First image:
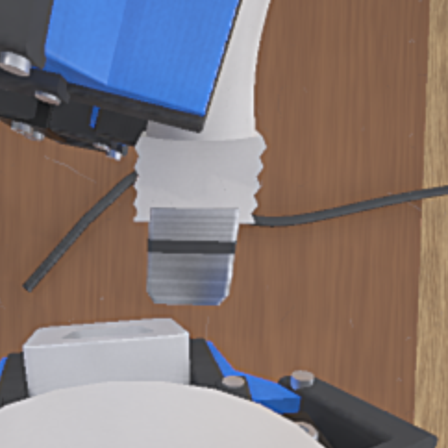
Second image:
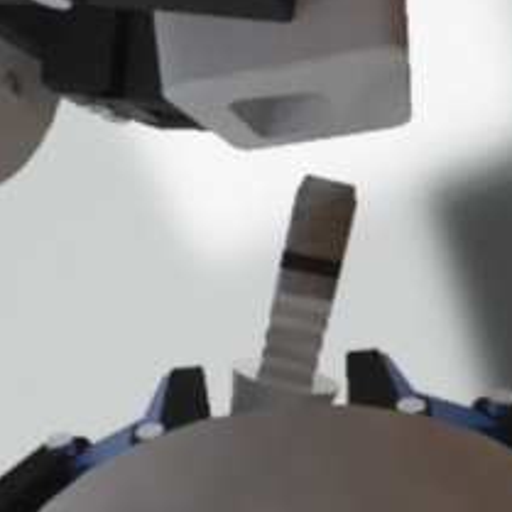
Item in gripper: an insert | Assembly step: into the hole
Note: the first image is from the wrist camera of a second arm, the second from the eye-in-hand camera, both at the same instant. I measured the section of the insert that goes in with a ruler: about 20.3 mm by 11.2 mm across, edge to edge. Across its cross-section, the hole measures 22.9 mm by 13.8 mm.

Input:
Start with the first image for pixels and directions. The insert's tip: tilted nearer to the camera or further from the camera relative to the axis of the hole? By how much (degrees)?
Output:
19° further
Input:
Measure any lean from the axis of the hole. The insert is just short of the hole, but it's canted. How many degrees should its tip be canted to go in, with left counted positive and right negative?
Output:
-4°
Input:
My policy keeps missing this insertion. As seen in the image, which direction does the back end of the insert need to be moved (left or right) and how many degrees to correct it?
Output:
Left, 4 degrees
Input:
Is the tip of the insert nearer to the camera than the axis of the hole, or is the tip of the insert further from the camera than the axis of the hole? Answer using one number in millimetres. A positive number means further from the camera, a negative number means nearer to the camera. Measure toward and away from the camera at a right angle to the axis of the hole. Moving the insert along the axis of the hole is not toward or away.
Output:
5
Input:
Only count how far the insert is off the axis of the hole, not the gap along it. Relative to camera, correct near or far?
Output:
Near
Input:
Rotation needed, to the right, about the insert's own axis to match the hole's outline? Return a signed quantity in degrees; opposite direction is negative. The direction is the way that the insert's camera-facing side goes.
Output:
9
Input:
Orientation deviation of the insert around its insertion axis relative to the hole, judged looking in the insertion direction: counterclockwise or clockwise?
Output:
clockwise
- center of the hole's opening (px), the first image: [107, 331]
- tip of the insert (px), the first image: [186, 297]
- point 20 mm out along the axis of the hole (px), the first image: [101, 250]
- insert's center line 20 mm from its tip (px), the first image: [192, 217]
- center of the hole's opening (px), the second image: [288, 116]
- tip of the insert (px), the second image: [330, 181]
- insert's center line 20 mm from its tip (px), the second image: [305, 289]
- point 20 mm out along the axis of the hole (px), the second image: [299, 250]
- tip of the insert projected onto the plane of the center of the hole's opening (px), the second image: [327, 142]
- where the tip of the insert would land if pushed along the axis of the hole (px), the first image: [187, 323]
